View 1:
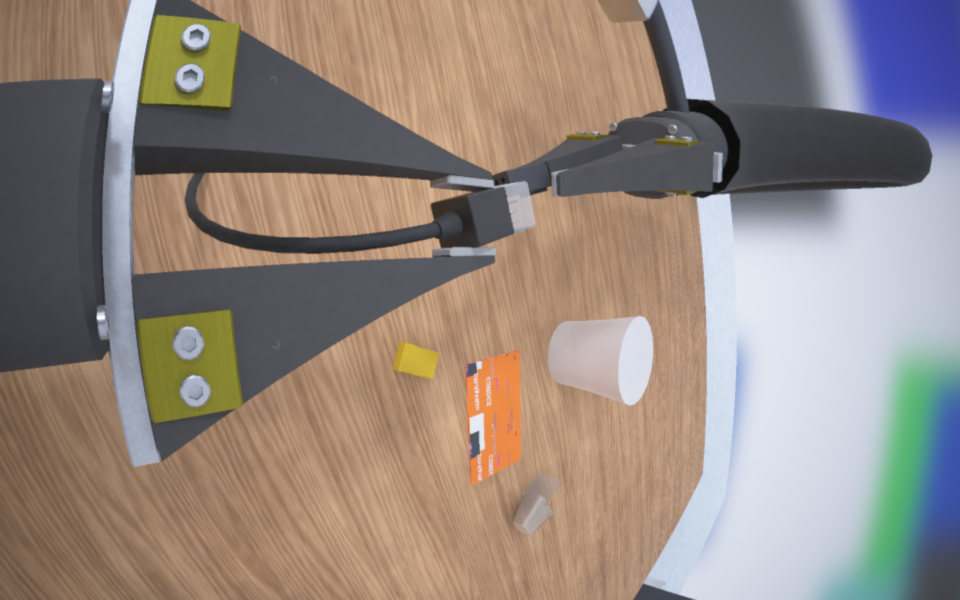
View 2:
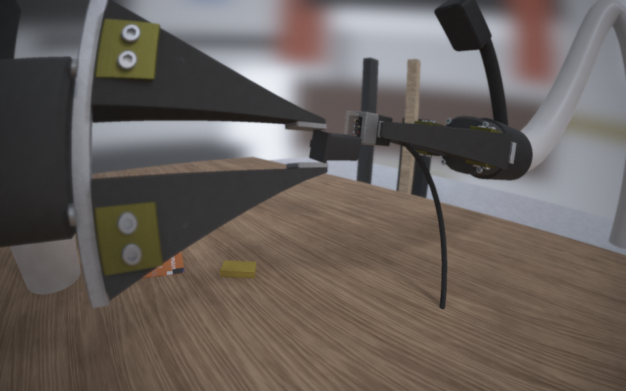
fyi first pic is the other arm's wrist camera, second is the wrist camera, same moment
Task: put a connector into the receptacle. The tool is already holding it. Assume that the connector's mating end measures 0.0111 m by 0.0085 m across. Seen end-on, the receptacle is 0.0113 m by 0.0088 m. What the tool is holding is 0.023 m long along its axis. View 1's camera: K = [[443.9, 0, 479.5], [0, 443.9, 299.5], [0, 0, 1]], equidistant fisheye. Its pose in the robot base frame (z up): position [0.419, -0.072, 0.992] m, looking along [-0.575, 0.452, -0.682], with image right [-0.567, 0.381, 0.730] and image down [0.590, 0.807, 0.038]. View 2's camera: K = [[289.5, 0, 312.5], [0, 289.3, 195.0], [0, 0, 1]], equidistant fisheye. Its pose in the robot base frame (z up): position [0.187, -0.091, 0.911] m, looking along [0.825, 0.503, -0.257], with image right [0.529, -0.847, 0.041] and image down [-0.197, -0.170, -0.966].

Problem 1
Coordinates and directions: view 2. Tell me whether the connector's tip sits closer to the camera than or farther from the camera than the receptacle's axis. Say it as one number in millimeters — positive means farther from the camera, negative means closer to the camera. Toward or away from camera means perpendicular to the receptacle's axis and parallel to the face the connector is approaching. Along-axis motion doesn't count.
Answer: -6.0

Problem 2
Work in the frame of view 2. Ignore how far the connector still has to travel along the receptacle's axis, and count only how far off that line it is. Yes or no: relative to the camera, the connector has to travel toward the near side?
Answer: No

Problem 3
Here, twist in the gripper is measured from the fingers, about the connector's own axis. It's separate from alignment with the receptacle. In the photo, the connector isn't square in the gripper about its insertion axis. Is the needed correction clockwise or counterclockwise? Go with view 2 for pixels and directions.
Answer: Counterclockwise

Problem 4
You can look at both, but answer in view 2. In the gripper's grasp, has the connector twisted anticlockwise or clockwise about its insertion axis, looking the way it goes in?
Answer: Clockwise

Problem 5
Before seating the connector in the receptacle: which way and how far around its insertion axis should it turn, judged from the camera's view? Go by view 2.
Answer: counterclockwise 6°

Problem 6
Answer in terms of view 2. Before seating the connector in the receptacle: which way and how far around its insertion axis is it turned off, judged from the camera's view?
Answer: clockwise 6°
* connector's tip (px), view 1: x=498, y=186
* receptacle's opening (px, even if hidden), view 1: x=512, y=206
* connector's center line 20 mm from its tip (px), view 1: x=536, y=177
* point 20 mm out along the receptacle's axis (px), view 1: x=550, y=194
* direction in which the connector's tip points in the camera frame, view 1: [-0.69, 0.34, -0.63]
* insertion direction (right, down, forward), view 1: [-0.69, 0.34, -0.63]
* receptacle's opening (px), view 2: x=354, y=127
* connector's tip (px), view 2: x=353, y=147
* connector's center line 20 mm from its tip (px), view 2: x=323, y=146
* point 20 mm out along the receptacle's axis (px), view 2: x=326, y=123
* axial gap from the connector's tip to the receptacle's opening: 6.9 mm
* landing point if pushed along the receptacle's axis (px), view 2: x=362, y=148
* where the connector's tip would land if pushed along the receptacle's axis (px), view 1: x=484, y=190

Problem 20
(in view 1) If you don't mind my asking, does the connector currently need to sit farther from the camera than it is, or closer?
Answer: closer

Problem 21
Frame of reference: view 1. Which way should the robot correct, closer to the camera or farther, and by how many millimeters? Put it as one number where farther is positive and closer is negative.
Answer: -9.5 mm
